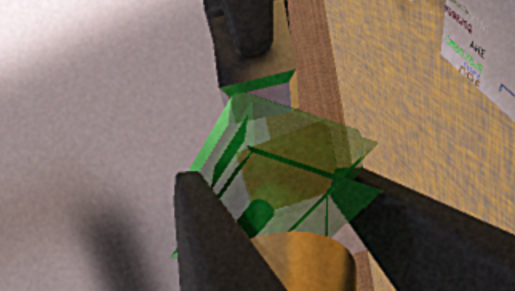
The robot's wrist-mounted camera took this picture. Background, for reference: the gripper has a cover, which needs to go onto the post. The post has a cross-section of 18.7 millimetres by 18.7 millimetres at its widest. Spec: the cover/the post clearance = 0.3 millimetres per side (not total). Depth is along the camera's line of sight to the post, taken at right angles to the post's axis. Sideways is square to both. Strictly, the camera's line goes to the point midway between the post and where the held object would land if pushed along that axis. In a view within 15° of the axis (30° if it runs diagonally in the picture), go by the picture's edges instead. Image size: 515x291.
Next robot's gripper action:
Swing the cover's rear end 8.8 degrees right and 21.1 degrees away from the camera, pivoting on its leading end. Turn it 32.4 degrees counterclockwise, as seen from its rear end. Shift the cover 6 mm away from the camera. Then slide it straight on.

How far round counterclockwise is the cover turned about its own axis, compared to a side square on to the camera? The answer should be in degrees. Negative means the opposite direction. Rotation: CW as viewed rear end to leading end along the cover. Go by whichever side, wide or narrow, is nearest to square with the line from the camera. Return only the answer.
-23.6

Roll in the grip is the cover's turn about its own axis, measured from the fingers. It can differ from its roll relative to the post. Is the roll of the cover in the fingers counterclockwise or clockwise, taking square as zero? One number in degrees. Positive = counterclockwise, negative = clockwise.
-12.9

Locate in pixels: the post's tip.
(260, 104)

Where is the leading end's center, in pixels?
(267, 154)

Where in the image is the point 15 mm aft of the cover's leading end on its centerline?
(263, 199)

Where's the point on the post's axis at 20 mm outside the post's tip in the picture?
(271, 171)

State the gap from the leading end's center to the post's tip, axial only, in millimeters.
18 mm

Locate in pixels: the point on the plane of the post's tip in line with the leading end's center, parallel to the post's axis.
(258, 92)

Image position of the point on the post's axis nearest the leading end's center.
(270, 164)
